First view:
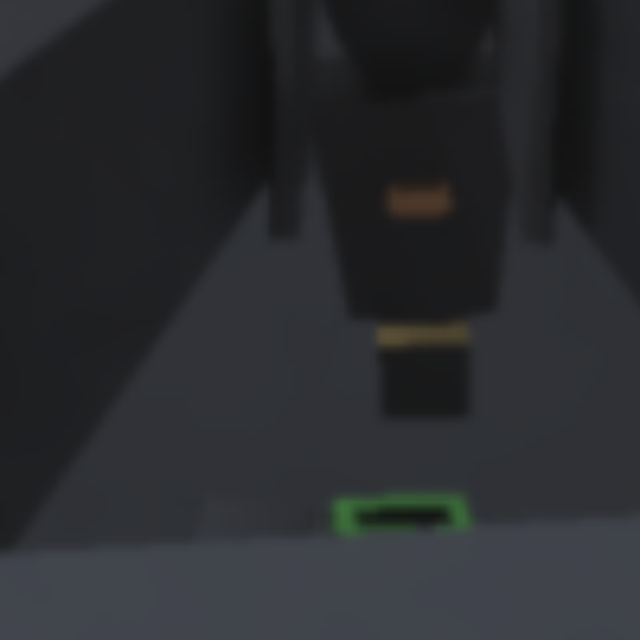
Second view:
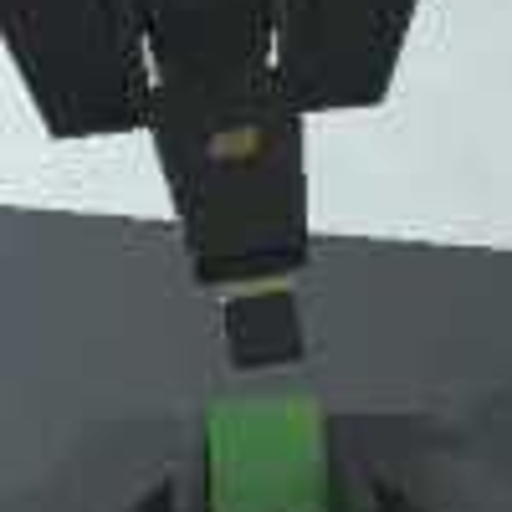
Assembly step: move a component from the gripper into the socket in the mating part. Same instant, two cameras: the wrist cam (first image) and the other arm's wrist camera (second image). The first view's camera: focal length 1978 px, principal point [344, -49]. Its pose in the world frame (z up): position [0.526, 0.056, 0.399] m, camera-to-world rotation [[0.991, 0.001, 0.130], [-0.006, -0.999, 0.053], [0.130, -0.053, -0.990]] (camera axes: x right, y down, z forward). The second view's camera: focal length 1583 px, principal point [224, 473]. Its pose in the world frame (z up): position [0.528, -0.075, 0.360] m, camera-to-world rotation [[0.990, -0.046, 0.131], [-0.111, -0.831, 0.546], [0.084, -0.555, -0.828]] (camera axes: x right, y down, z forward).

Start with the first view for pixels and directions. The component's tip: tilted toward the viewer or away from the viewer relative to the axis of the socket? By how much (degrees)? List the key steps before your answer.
If it were straight, the component would be seen about 58° from end-on
It's seen about 60° from end-on
Its rear end leans 60 - 58 = 2° away from the viewer, so its tip points toward the viewer
So: toward, 2 degrees

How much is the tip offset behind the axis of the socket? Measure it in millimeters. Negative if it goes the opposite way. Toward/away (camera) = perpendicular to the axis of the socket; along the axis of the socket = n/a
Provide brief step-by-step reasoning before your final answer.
The first view: tip at [425, 412], socket at [403, 516]
The second view: tip at [268, 362], socket at [257, 405]
Let g be the gap along the axis, d the offset away from the first view's camera, and s the offset to the right in the first view
s ≈ 1.3 mm
In the first view it looks 8.8 mm out along the axis: 0.82 g + 0.57 d = 8.8
In the second view it looks 4.4 mm out along the axis: 0.97 g - 0.23 d + 0.01 s = 4.4
Solving: g = 6.1 mm, d = 6.7 mm
So: 6.7

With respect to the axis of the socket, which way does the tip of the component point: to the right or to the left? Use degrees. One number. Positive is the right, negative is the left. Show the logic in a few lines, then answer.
Tip at [425, 412]
30 mm back along its center line: [413, 85]
If it were straight, that would be at [447, 90]
The difference has a component of 33.7 px to the left
At about 12.31 px/mm, that's 33.7 / 12.31 = 2.7 mm
Its rear end leans asin(2.7 / 30) = 5° that way, so its tip points to the right
So: 5
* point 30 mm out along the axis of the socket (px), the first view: [423, 193]
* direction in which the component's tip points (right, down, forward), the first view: [0.04, 0.96, 0.29]
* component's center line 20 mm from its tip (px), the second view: [238, 187]
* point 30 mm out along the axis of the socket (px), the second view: [235, 125]
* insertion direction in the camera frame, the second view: [0.07, 0.98, -0.19]
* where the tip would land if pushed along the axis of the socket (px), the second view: [273, 418]
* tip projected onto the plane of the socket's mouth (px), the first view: [421, 472]

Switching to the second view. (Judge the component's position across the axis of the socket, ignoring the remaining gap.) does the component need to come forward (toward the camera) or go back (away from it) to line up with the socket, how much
forward, 6.6 mm
